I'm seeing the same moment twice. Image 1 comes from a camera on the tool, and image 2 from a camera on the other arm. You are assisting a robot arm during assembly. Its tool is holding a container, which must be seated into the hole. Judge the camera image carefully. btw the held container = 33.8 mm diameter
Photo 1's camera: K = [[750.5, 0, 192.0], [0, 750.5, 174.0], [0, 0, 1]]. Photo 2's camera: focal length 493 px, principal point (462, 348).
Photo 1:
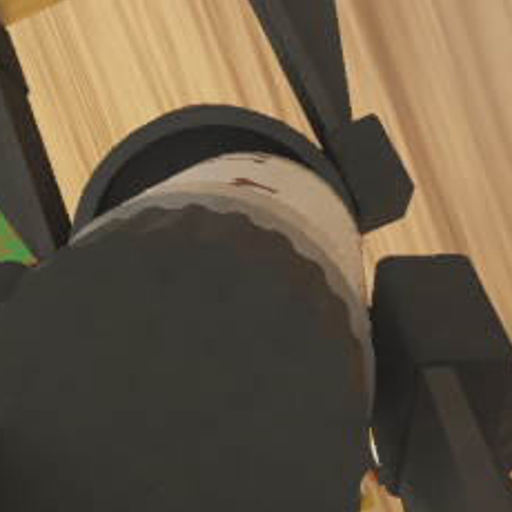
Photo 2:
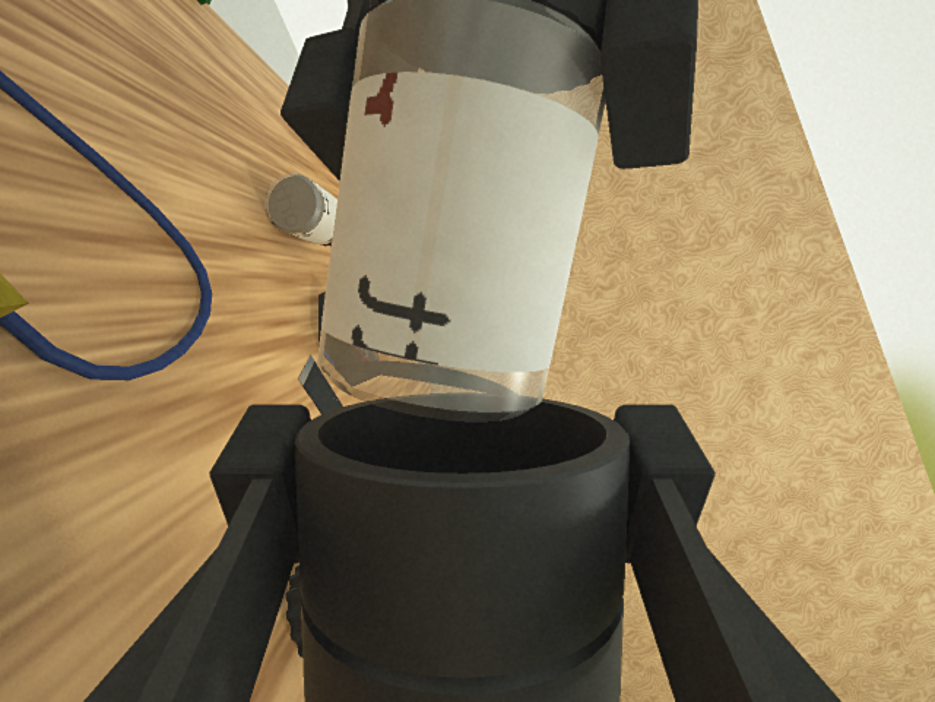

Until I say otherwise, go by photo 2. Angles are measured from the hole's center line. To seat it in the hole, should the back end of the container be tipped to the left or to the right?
left

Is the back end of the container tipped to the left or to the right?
right

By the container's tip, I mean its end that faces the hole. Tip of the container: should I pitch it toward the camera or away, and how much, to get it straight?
Toward, 4°

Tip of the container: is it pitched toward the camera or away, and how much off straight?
Away, 4°

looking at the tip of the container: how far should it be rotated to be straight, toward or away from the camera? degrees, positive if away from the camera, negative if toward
-4°

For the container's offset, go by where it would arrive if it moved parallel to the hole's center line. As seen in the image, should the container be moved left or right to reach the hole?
Right

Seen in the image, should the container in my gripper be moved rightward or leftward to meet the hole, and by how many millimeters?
Rightward, 4.8 mm

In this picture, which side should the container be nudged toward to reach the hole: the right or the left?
It should be nudged toward the right.

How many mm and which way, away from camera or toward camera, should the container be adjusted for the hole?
2.3 mm toward the camera.

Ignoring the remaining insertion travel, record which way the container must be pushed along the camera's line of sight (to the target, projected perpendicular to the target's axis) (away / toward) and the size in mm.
Toward, 2.3 mm
